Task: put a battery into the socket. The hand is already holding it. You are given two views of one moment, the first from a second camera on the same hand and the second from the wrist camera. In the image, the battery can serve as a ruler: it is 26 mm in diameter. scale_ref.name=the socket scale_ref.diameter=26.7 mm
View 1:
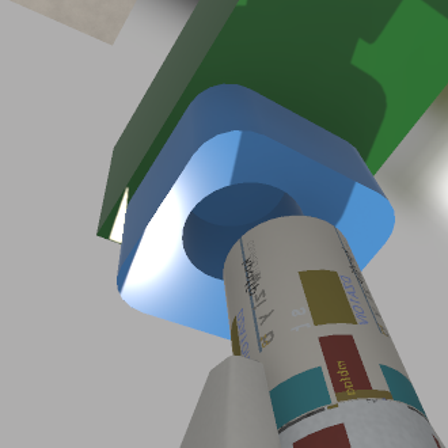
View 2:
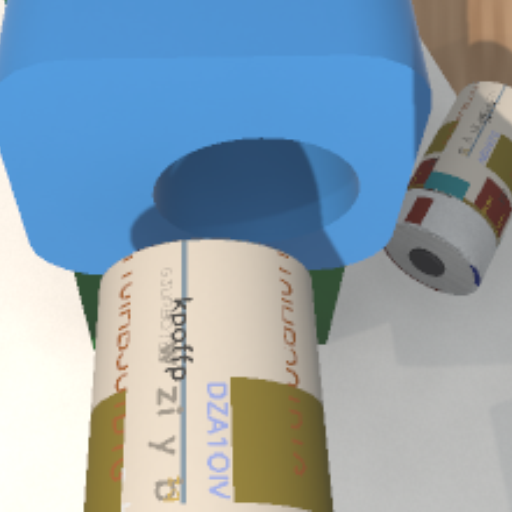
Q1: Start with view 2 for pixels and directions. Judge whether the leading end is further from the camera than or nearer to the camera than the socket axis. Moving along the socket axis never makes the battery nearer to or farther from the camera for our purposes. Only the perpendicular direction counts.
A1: Further
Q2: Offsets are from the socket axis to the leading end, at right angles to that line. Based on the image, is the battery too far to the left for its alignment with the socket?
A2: Yes
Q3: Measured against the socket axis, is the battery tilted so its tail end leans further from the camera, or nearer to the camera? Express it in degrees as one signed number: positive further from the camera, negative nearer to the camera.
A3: 0
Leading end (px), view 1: (287, 266)
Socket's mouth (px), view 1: (244, 234)
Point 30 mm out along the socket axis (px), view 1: (266, 349)
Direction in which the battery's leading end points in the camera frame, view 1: [-0.17, -0.47, 0.87]
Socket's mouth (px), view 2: (256, 194)
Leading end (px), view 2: (206, 285)
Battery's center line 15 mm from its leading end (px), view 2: (207, 414)
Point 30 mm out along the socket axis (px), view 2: (270, 448)
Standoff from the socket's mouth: 10.4 mm
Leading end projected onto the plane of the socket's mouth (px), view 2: (205, 208)
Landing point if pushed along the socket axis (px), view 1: (278, 234)
